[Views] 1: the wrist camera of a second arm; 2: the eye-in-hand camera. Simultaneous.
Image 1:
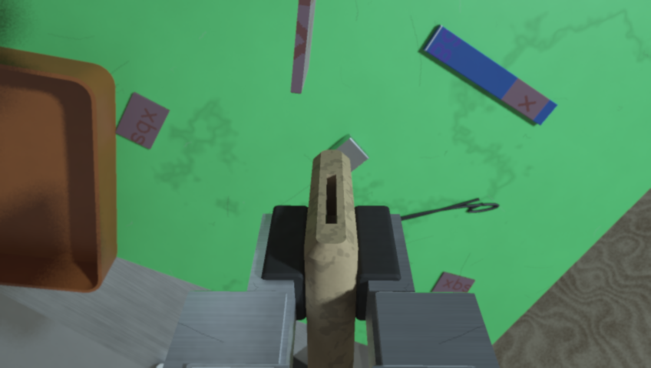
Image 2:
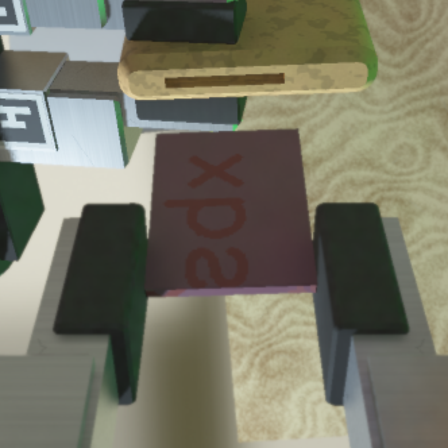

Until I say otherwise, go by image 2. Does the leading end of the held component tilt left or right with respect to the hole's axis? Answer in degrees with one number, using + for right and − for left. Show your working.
Leading end at (227, 134)
30 mm back along its center line: (230, 279)
If it were straight, that would be at (227, 262)
The difference has a component of 2.9 px right
At about 7.17 px/mm, that's 2.9 / 7.17 = 0.4 mm
Its back end leans asin(0.4 / 30) = 1° that way, so its leading end points left
So: -1

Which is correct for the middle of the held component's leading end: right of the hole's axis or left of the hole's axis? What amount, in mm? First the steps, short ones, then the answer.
Leading end at (227, 134), hole at (224, 80)
Gap along the axis ≈ 27.9 mm
Pushed straight in, it lands at (226, 52)
Its miss has a component of 2.2 px right
Scale that way ≈ 4.98 px/mm
Offset = 2.2 / 4.98 = 0.4 mm
So: Right, 0.4 mm

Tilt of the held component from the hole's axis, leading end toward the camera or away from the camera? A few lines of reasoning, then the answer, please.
Leading end at (227, 134)
30 mm back along its center line: (230, 279)
If it were straight, that would be at (227, 262)
The difference has a component of 19.0 px away from the camera
At about 5.02 px/mm, that's 19.0 / 5.02 = 3.8 mm
Its back end leans asin(3.8 / 30) = 7° that way, so its leading end points toward the camera
So: Toward

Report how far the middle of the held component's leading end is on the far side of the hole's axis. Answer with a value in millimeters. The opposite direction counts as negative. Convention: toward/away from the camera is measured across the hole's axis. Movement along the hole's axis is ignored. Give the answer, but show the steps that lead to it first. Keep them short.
Image 2: leading end at (227, 134), hole at (224, 80)
Image 1: leading end at (300, 79), hole at (331, 196)
Let g be the gap along the axis, d the offset away from image 2's camera, and s the offset to the right in image 2
s ≈ 0.4 mm
In image 2 it looks 9.1 mm out along the axis: 0.53 g + 0.85 d = 9.1
In image 1 it looks 24.8 mm out along the axis: 0.88 g - 0.02 d + 0.48 s = 24.8
Solving: g = 27.8 mm, d = -6.6 mm
So: -6.6

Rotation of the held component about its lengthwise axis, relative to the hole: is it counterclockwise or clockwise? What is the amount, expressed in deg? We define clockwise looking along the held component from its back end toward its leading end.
Clockwise, 1°
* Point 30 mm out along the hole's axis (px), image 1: (331, 69)
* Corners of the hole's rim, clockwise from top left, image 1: (326, 174), (336, 174), (337, 223), (325, 223)
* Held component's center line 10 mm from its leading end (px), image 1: (305, 29)
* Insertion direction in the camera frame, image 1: [0.00, 0.89, 0.46]
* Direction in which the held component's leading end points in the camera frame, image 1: [-0.12, 0.89, 0.45]
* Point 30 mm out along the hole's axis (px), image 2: (224, 173)
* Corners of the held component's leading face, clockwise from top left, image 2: (155, 132), (298, 127), (298, 136), (157, 141)
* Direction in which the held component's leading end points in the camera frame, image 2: [-0.01, -0.71, 0.71]
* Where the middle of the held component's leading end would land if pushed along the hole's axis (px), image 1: (304, 194)
